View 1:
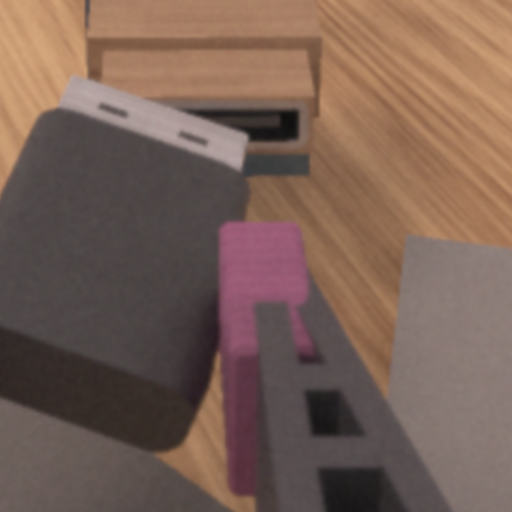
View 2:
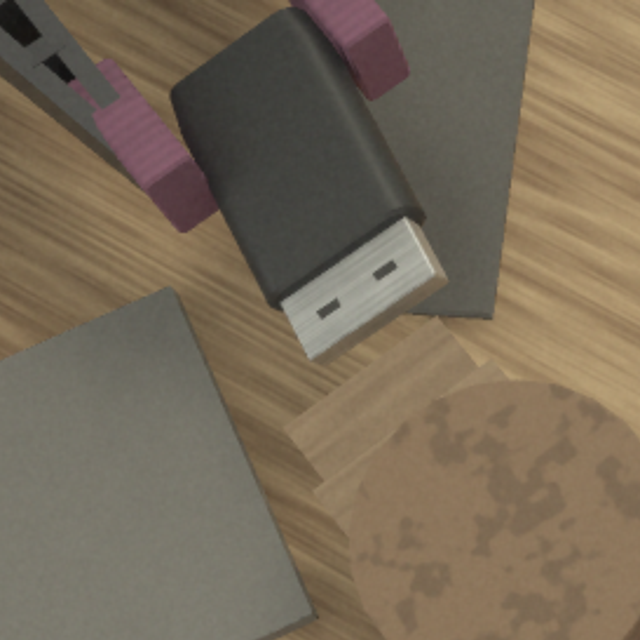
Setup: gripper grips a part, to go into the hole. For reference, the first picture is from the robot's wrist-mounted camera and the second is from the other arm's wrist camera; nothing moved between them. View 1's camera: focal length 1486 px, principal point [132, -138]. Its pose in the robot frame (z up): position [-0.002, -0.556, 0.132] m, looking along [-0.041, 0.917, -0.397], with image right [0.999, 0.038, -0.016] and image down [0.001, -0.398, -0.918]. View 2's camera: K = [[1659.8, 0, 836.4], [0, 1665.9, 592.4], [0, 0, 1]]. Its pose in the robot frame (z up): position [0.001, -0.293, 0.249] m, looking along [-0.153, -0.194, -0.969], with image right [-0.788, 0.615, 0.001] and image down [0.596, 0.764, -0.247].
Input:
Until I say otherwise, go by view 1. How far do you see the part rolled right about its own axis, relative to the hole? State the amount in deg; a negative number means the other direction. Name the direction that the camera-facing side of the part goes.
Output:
16
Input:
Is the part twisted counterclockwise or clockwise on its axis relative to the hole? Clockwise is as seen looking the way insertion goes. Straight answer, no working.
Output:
Clockwise
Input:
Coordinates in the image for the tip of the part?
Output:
[155, 118]
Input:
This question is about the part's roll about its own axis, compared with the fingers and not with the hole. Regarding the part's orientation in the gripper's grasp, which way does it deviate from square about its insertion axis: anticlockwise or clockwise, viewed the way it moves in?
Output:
Clockwise
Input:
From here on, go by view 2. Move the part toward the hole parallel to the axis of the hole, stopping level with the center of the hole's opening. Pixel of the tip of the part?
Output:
[398, 344]
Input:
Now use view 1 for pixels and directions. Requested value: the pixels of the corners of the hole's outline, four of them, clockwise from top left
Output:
[114, 108], [300, 107], [299, 141], [115, 142]
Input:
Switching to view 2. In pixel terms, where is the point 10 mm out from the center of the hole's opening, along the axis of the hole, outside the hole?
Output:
[327, 331]
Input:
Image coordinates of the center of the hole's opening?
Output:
[368, 382]
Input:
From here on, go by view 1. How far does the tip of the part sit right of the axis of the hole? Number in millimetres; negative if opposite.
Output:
-6.3
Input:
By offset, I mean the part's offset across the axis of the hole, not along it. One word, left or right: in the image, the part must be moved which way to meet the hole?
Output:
right
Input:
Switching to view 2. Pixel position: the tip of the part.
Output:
[379, 321]
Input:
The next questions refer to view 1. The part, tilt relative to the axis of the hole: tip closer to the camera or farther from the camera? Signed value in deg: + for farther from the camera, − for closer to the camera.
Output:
2
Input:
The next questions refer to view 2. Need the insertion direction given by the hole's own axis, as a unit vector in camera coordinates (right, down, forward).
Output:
[0.64, 0.75, -0.19]
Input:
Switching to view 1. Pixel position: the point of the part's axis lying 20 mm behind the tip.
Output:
[122, 217]
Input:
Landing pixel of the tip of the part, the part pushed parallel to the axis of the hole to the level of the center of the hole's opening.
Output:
[155, 98]
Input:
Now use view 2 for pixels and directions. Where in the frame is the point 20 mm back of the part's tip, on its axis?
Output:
[318, 205]
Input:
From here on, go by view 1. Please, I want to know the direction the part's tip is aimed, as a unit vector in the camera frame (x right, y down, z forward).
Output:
[0.19, -0.37, 0.91]
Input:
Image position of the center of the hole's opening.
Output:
[207, 125]
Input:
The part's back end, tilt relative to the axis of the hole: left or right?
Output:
Left
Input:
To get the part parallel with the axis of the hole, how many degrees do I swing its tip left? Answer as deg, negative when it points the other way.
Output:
10
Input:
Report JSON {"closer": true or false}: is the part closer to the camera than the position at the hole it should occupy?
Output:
{"closer": true}
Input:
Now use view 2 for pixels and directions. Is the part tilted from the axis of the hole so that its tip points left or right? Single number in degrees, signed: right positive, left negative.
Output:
-10
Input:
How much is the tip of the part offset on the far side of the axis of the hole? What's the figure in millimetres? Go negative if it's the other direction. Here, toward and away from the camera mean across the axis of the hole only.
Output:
-3.7
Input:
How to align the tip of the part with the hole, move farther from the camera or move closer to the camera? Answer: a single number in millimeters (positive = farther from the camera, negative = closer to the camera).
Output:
3.7
